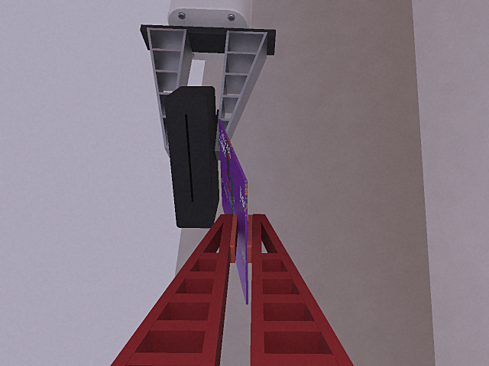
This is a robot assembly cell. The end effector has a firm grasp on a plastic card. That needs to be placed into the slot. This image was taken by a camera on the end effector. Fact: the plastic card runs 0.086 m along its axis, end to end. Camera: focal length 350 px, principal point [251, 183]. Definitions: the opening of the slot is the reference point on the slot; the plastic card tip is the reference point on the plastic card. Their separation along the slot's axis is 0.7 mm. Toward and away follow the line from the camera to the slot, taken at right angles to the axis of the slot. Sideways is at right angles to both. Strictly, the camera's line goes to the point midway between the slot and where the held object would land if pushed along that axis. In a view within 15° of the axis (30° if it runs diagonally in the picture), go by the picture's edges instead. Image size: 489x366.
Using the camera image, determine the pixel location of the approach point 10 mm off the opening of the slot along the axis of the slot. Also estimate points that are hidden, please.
[186, 166]
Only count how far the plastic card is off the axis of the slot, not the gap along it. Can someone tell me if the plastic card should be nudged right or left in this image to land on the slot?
It should be nudged left.
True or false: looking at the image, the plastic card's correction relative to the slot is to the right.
False
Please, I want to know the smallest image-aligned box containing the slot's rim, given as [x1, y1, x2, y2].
[185, 116, 193, 200]
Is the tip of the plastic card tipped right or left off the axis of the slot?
Left
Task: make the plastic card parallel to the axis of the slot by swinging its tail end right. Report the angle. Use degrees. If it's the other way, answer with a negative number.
-11.1
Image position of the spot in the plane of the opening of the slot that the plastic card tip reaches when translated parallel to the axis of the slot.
[221, 163]
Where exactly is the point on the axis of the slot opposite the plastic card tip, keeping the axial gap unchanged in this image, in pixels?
[189, 161]
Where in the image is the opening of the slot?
[189, 160]
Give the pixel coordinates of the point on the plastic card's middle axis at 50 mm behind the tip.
[233, 203]
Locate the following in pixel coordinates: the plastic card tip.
[221, 164]
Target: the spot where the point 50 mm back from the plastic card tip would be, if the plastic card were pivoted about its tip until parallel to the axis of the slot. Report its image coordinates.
[210, 202]
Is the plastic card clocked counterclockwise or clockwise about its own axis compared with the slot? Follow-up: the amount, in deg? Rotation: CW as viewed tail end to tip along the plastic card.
Counterclockwise, 0.2°
